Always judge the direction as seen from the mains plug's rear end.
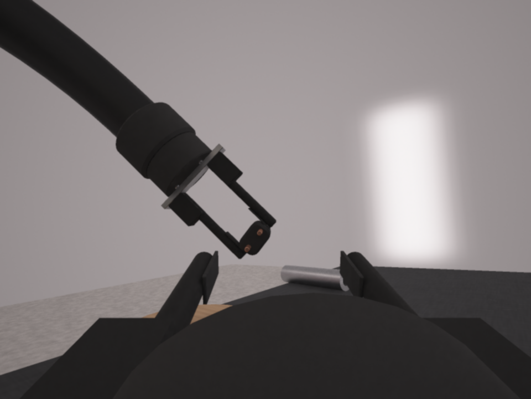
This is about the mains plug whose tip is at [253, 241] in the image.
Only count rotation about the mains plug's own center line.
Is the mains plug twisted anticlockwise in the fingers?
no
